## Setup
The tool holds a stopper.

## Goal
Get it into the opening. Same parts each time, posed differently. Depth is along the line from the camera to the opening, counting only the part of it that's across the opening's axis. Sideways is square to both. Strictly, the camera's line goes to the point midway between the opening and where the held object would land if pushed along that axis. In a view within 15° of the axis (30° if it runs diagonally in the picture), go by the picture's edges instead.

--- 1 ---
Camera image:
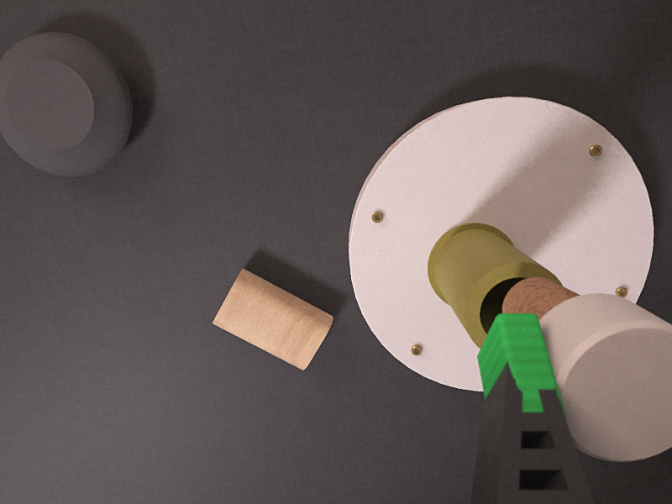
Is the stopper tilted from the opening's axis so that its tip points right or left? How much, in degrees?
0°
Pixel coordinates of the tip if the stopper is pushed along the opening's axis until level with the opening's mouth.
(522, 296)
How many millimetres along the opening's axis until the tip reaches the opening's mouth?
8.6 mm

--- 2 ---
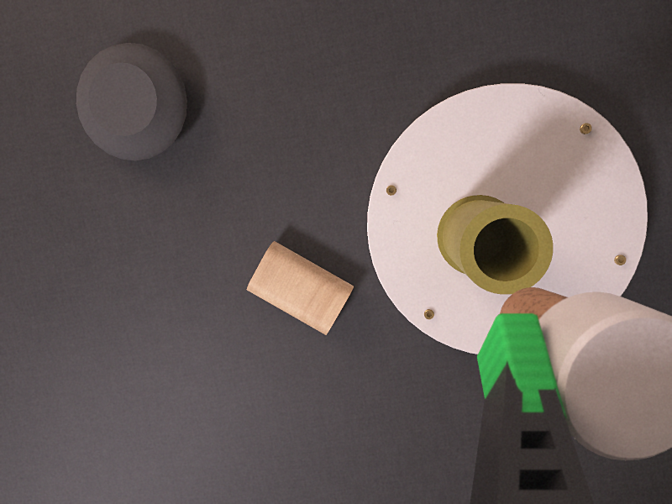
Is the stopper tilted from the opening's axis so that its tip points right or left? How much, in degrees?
6° left
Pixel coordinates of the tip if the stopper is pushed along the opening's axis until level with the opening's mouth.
(501, 293)
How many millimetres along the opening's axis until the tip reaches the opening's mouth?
30.8 mm

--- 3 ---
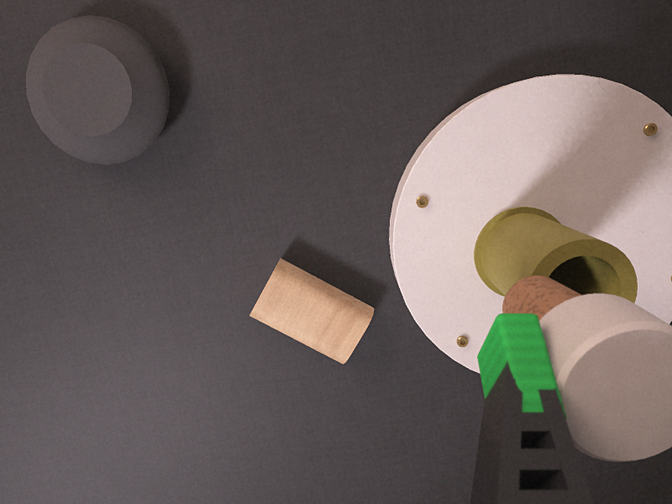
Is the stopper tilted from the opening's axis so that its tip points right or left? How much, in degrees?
1° left
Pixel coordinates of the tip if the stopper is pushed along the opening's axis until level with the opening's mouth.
(530, 302)
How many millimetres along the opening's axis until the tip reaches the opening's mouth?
2.9 mm

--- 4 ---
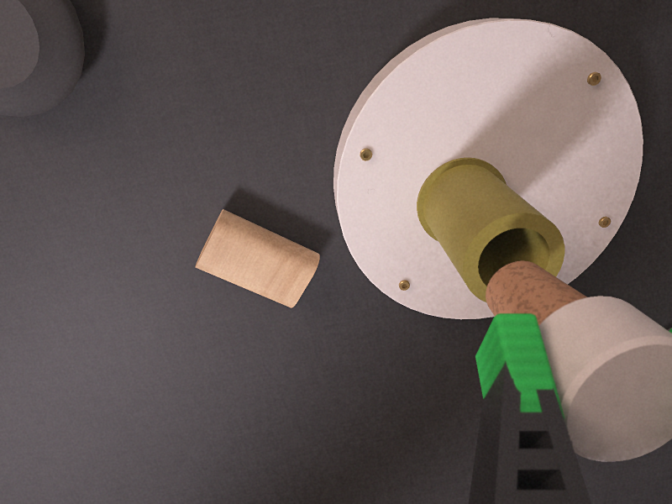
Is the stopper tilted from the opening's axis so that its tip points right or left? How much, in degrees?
4° left
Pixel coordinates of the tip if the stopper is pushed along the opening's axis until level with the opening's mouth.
(498, 268)
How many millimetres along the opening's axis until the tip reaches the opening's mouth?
12.0 mm

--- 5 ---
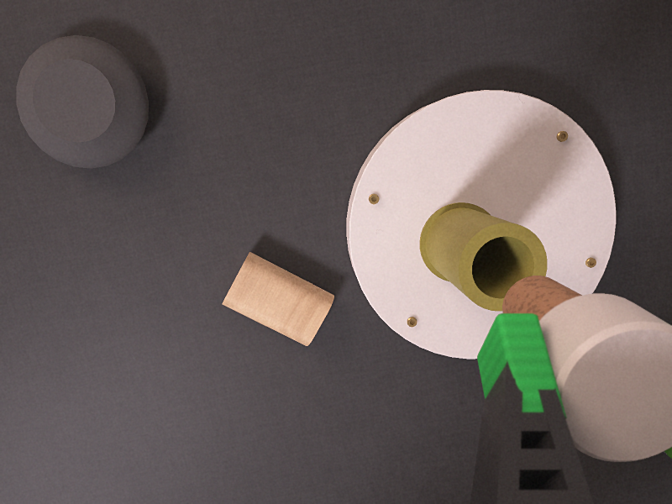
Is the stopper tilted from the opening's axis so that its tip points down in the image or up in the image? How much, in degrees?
4° up
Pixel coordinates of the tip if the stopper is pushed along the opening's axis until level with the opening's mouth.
(491, 277)
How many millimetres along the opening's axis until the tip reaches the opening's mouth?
30.5 mm

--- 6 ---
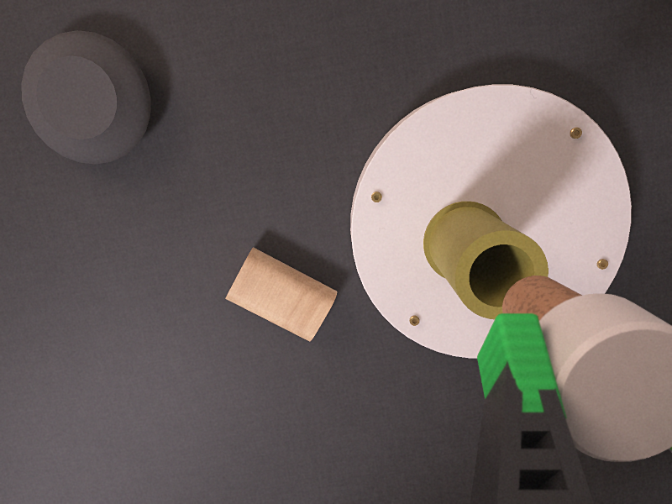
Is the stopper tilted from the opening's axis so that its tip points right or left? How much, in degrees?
0°
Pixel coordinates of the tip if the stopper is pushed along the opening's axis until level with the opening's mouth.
(501, 276)
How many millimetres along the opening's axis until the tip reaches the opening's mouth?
26.1 mm

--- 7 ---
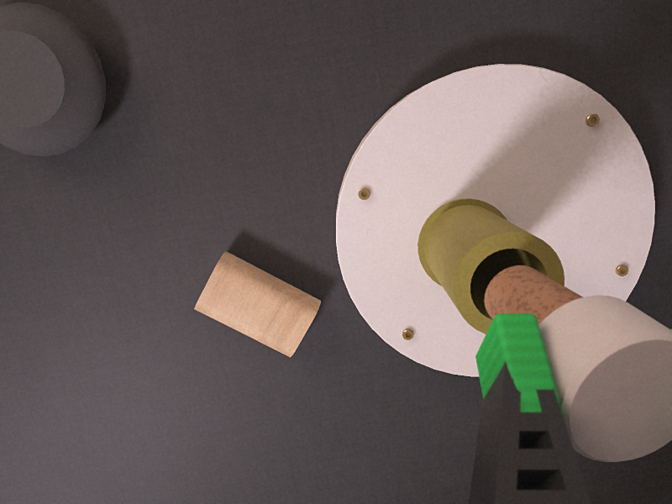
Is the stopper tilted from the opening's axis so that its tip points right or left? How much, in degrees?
8° left
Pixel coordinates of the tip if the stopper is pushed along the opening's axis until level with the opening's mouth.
(512, 292)
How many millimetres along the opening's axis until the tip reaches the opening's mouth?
2.1 mm

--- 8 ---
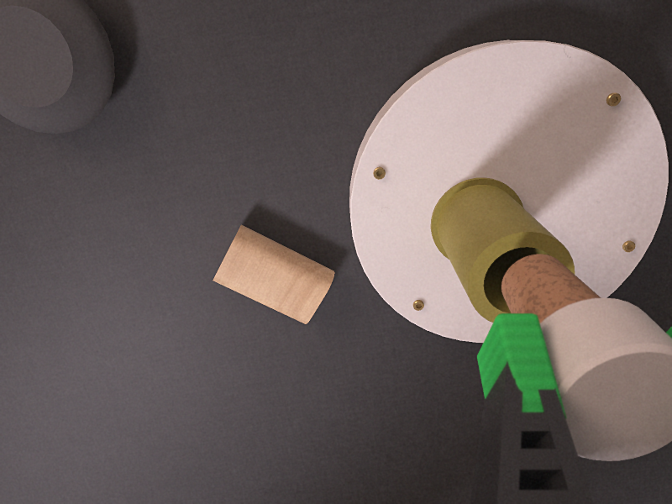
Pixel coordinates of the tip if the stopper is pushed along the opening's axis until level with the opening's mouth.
(524, 270)
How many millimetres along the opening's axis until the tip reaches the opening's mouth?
7.0 mm
